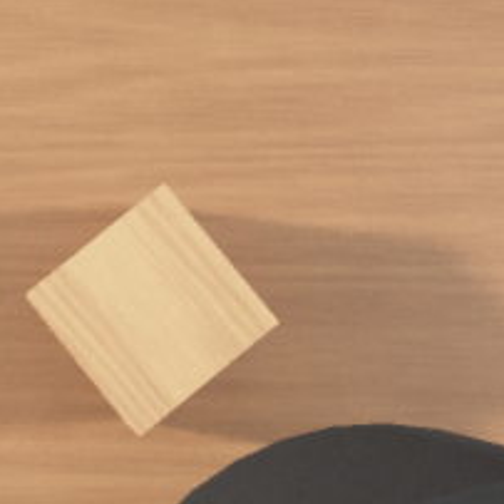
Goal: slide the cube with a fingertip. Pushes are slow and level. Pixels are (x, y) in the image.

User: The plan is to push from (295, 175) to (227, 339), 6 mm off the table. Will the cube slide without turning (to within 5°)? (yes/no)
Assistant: no
